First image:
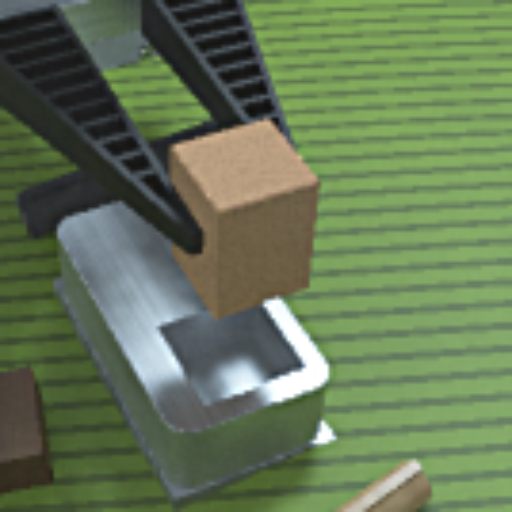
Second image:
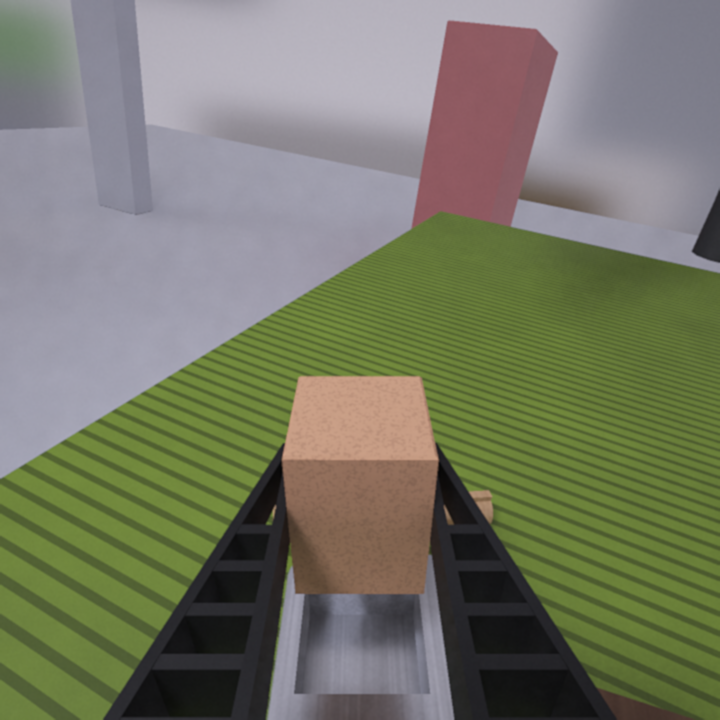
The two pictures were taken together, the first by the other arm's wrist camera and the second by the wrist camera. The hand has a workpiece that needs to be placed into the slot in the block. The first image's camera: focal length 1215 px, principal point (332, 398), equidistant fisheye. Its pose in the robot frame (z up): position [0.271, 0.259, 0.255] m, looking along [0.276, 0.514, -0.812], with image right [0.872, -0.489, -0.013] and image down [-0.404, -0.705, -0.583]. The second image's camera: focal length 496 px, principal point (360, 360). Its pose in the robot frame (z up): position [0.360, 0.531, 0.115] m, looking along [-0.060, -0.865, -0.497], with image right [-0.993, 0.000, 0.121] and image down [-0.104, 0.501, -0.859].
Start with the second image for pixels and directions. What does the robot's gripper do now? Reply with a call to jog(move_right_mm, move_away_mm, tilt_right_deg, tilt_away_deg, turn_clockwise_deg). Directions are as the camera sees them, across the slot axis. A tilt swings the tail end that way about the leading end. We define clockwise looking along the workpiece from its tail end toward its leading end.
jog(0.6, -1.1, 0, 0, 0)
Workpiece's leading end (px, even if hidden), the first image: (239, 271)
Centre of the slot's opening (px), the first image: (231, 347)
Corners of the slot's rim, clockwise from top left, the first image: (156, 326), (256, 293), (308, 368), (204, 406)
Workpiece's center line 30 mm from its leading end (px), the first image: (243, 184)
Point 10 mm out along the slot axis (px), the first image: (232, 322)
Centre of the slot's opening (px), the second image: (361, 627)
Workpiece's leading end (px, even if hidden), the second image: (359, 543)
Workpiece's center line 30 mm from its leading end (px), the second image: (360, 439)
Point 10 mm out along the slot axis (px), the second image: (362, 603)
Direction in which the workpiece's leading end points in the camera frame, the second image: [0.00, 0.87, 0.50]
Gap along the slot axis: 30.6 mm
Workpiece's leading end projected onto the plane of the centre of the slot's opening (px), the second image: (359, 623)
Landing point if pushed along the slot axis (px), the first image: (235, 349)
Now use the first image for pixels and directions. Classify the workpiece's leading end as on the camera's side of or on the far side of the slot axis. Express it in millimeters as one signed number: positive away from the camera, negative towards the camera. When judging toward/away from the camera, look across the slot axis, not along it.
-0.7
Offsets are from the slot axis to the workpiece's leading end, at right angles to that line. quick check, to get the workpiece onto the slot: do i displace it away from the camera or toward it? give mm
away from the camera, 0.7 mm
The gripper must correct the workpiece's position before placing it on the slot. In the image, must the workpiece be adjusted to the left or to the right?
To the left
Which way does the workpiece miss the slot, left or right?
right
